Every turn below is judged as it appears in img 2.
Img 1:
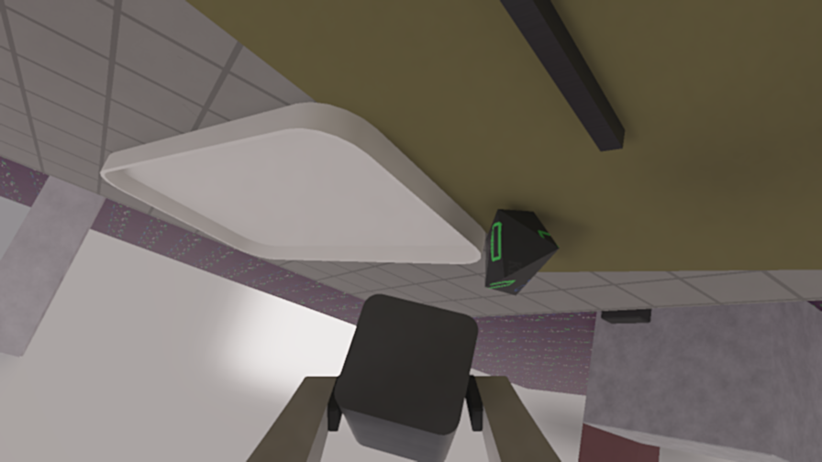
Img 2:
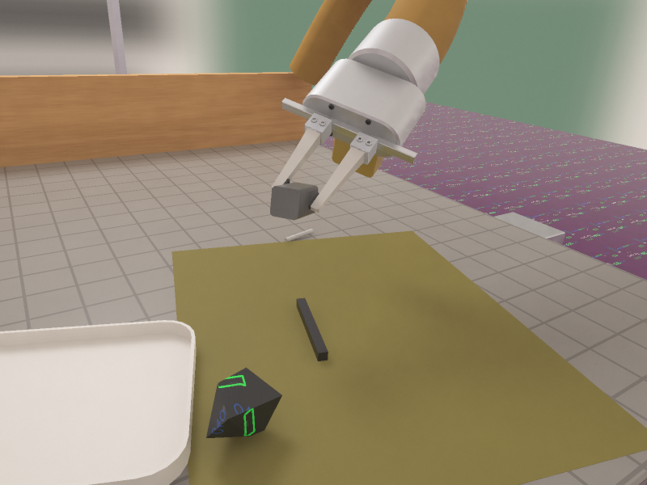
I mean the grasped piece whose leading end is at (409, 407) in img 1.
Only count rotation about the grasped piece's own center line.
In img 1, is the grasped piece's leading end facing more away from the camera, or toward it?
away

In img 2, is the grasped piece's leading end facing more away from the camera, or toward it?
toward

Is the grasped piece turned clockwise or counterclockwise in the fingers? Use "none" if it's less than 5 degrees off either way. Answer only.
counterclockwise

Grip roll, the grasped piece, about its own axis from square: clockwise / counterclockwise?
counterclockwise
